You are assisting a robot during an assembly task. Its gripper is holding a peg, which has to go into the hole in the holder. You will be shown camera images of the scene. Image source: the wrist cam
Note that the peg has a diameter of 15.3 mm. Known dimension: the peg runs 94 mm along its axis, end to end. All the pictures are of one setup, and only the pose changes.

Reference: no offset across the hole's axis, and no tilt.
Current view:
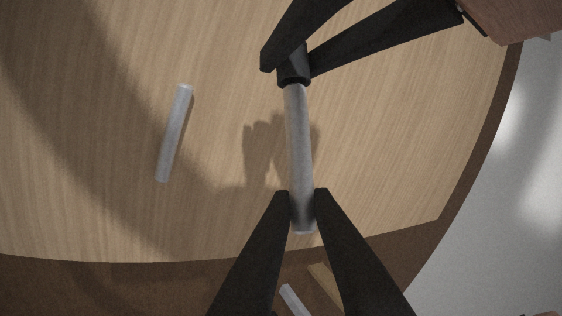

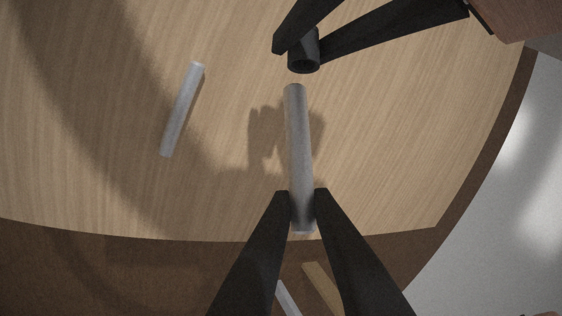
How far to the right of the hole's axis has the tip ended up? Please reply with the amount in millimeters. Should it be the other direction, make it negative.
-6.1

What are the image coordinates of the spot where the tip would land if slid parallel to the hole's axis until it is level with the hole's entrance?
[294, 65]

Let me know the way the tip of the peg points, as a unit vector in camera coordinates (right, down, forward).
[-0.05, -0.99, 0.15]

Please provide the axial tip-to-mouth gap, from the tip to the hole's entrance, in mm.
15.9 mm

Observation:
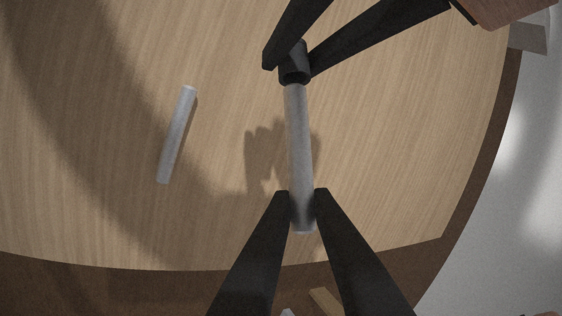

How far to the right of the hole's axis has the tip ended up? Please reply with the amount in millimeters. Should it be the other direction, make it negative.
-0.7

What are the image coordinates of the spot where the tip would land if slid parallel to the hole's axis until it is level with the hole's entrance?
[293, 76]

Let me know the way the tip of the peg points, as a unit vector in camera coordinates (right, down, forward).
[-0.05, -0.99, 0.15]

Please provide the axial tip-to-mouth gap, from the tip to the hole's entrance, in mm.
8.3 mm

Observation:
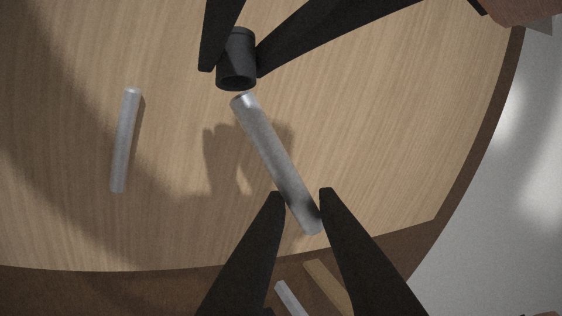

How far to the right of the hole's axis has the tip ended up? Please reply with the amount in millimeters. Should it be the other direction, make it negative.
1.8

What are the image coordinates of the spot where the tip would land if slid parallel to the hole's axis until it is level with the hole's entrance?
[239, 88]

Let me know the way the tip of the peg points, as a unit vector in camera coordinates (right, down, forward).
[-0.48, -0.85, -0.19]

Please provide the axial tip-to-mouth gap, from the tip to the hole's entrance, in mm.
4.5 mm

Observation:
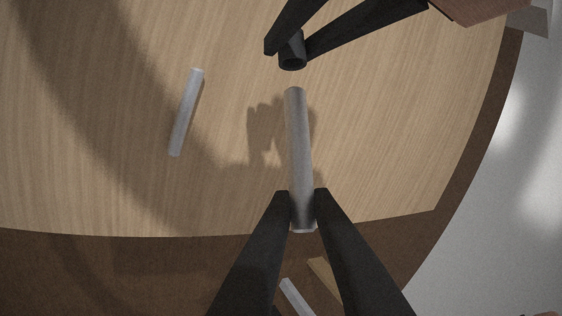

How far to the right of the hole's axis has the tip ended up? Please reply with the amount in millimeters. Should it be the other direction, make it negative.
-0.4

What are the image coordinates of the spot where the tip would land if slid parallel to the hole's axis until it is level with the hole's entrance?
[291, 53]

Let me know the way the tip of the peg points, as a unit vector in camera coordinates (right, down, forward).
[-0.05, -0.97, 0.24]

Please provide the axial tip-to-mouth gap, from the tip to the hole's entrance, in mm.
30.5 mm

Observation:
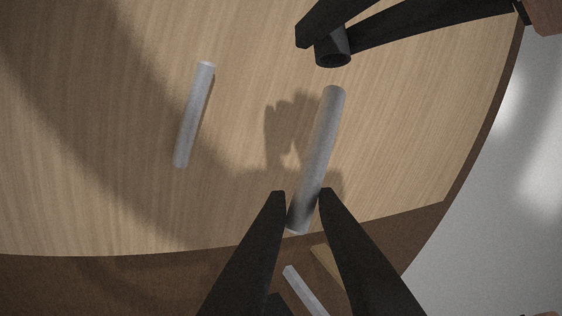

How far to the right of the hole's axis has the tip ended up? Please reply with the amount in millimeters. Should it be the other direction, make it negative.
-0.9

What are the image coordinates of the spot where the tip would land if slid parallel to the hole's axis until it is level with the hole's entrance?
[333, 67]

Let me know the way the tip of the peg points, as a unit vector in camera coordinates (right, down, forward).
[0.29, -0.95, 0.07]

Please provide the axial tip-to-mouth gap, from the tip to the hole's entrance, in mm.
15.2 mm
